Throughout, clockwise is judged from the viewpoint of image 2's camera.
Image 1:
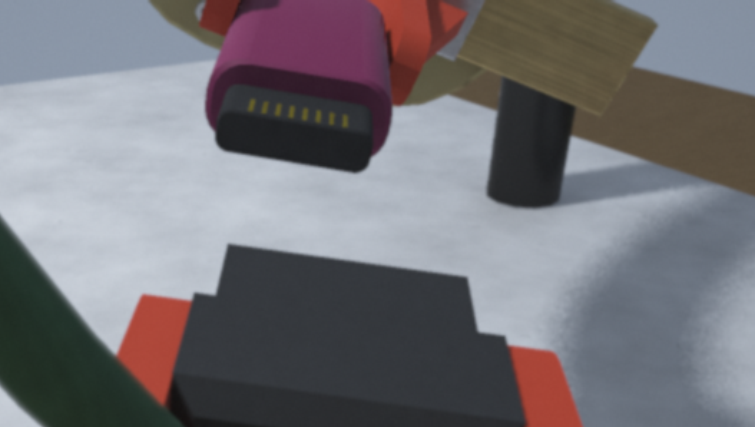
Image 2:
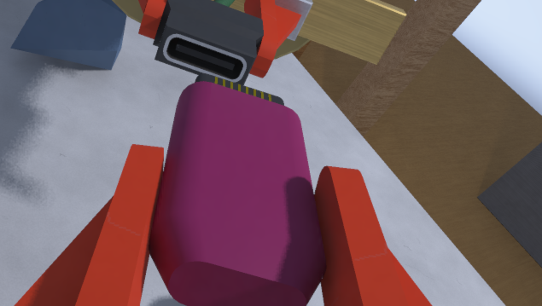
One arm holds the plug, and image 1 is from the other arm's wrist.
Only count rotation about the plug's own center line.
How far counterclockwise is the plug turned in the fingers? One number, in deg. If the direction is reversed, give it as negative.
-12

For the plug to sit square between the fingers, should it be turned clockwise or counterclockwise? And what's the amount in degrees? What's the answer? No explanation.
counterclockwise, 12°
